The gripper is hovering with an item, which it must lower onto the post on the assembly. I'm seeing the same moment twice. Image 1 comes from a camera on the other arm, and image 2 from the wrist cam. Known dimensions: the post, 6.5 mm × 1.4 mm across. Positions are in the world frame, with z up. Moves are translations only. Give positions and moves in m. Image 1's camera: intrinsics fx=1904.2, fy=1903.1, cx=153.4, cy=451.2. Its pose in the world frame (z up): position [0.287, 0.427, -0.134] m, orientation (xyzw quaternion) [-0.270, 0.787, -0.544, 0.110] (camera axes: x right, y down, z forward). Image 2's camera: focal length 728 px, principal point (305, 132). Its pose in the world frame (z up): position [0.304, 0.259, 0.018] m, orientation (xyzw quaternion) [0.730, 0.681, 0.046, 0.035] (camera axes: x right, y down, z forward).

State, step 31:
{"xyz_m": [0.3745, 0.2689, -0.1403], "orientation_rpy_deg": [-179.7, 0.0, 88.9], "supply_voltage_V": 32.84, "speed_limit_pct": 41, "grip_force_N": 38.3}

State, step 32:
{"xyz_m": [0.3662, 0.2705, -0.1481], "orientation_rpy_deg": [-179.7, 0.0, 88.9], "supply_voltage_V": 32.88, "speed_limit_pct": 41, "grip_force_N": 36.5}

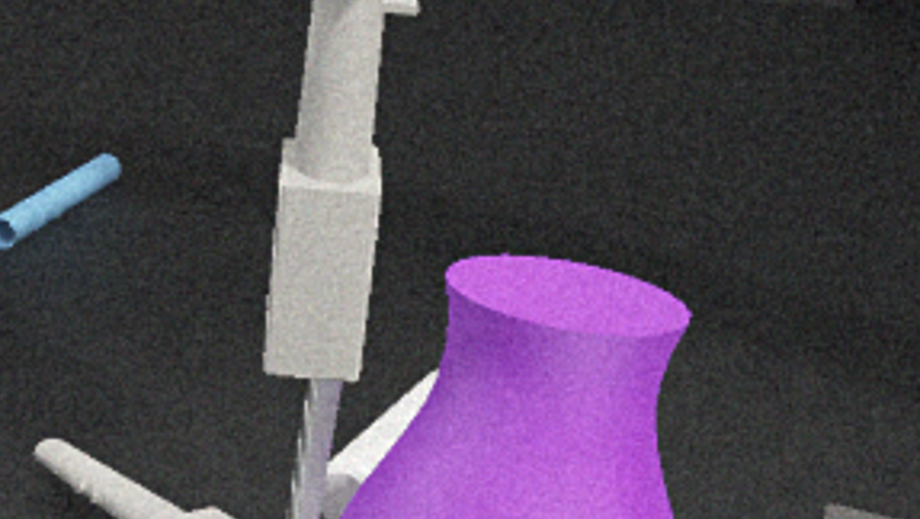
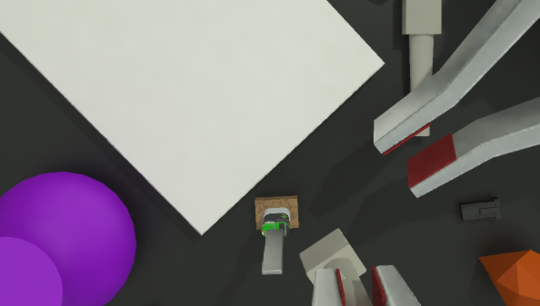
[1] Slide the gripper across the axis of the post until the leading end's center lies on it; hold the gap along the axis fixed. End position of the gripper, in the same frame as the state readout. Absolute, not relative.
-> [0.3721, 0.2534, -0.1481]

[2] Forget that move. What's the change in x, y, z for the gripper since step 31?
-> [-0.0083, 0.0016, -0.0078]

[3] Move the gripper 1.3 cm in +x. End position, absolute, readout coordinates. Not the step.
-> [0.3792, 0.2705, -0.1481]

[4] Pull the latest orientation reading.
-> [-179.7, 0.0, 88.9]
